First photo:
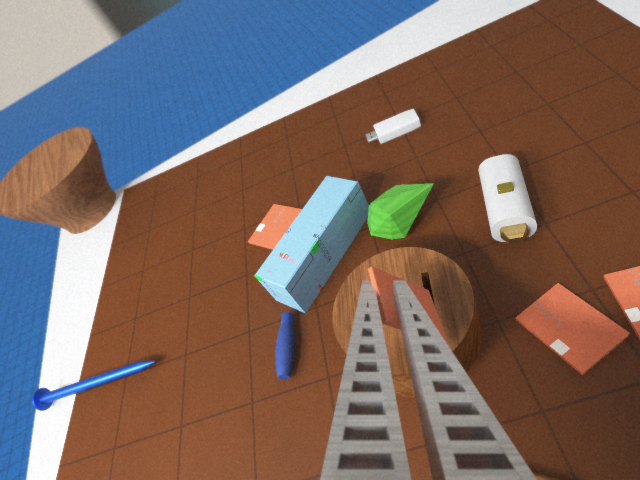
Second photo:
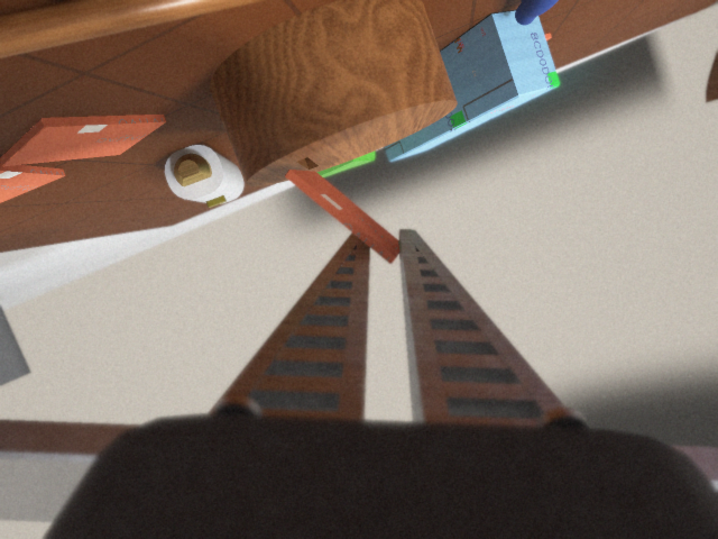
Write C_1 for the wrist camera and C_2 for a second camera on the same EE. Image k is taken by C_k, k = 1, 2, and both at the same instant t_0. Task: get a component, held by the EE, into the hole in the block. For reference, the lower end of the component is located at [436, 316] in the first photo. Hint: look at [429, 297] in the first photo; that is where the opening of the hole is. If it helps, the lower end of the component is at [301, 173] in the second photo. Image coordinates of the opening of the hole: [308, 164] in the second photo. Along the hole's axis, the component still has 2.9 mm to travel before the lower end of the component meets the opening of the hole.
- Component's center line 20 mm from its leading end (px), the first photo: [400, 302]
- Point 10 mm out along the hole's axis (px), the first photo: [424, 284]
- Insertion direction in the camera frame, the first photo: [0.38, 0.60, 0.71]
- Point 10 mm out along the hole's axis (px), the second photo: [321, 198]
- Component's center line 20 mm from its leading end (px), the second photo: [361, 223]
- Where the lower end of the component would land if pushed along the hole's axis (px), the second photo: [296, 162]
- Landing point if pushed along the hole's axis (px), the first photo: [437, 319]
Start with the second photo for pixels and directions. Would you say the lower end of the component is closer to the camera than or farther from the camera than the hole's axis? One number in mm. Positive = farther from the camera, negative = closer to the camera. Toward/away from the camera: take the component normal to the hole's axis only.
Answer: -10.7
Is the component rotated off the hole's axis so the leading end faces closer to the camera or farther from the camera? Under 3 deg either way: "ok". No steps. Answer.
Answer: Farther
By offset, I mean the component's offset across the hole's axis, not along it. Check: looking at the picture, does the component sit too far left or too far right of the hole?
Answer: Too far left
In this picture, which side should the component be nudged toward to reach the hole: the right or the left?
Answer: It should be nudged toward the right.
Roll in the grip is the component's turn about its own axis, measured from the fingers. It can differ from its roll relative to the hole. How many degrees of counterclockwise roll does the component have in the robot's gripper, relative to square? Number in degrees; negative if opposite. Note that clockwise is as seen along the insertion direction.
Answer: 13
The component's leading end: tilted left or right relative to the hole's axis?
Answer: Left
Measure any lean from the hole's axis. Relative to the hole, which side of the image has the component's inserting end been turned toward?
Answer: Left
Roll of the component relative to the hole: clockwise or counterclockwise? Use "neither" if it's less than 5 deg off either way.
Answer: Counterclockwise
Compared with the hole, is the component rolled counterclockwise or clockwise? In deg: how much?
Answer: 8 deg counterclockwise
